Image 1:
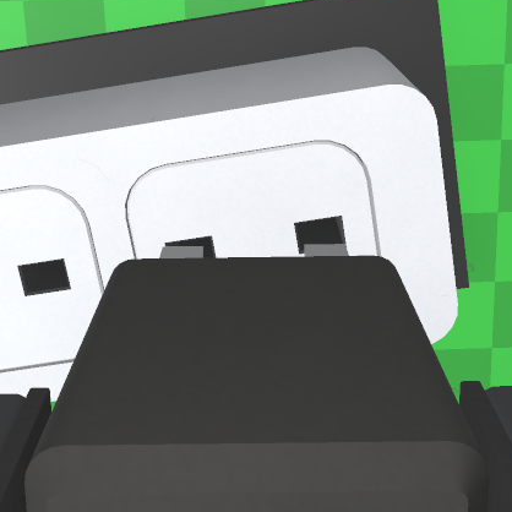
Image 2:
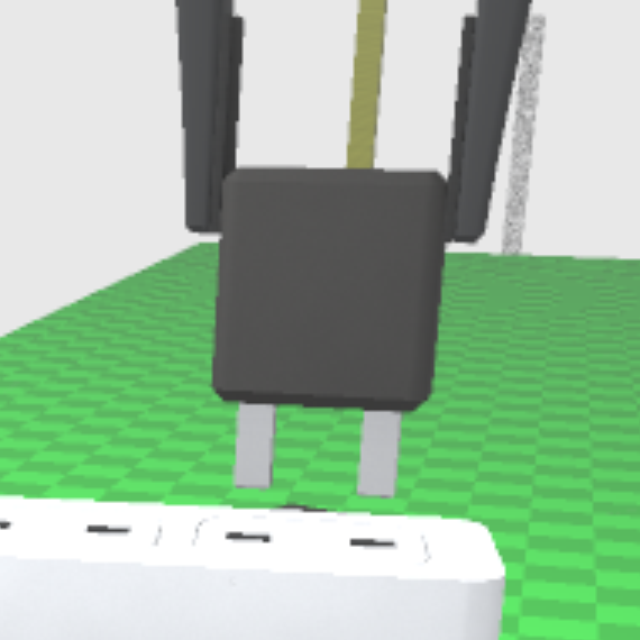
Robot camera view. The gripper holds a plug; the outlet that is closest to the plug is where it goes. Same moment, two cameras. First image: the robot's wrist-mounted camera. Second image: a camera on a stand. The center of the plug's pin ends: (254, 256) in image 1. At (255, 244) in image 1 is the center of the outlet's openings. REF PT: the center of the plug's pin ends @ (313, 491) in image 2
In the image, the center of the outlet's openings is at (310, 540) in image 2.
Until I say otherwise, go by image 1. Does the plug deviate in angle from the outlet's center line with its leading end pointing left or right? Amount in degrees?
0 degrees

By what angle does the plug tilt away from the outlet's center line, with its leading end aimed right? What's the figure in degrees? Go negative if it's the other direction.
0

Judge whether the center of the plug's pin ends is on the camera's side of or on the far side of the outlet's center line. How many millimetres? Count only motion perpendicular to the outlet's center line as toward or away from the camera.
2.2 mm to the camera's side

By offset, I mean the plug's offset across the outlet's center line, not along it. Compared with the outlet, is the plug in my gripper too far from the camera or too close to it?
It's too close to the camera.

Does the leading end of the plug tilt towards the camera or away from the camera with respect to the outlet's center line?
away

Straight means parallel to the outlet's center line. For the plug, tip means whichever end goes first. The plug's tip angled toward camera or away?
away

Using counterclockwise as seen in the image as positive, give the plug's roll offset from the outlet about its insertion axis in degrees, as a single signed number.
-8

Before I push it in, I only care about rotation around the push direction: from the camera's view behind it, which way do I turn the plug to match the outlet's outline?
Counterclockwise
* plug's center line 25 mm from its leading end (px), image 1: (254, 342)
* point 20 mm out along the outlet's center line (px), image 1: (257, 308)
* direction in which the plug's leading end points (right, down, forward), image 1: [0.01, -0.16, 0.99]
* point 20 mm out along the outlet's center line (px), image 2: (319, 429)
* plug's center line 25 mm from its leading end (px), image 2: (324, 350)
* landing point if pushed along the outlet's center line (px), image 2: (310, 537)
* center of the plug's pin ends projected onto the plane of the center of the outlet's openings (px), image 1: (253, 232)

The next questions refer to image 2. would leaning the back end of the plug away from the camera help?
no

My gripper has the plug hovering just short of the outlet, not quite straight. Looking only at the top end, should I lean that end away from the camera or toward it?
Toward the camera.
